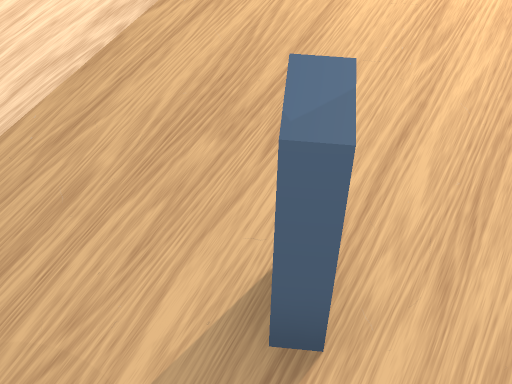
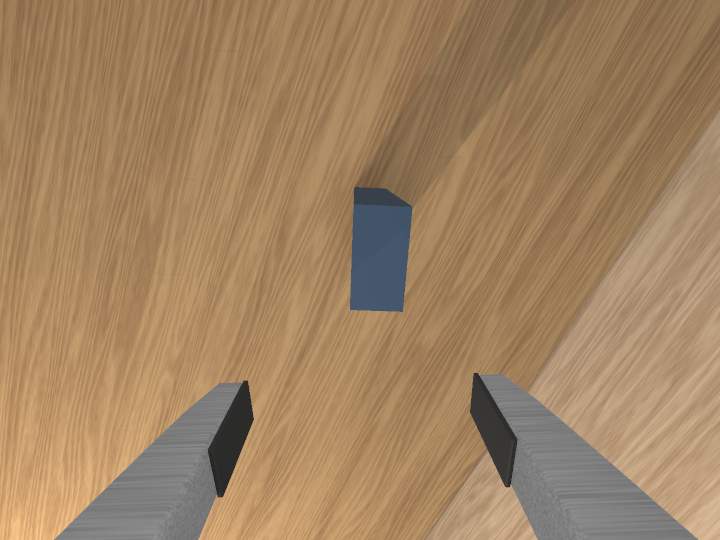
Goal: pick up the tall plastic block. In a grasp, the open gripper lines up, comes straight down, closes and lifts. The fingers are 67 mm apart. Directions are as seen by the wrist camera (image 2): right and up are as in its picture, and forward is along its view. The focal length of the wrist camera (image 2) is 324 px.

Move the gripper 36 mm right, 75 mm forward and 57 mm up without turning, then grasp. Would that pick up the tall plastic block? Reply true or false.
false

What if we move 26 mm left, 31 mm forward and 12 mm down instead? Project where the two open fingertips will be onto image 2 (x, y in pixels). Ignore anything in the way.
[210, 399] and [379, 393]

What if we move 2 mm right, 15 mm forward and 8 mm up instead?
[270, 361] and [461, 354]

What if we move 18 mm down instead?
[251, 460] and [471, 453]

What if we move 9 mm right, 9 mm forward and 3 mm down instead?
[287, 398] and [488, 391]
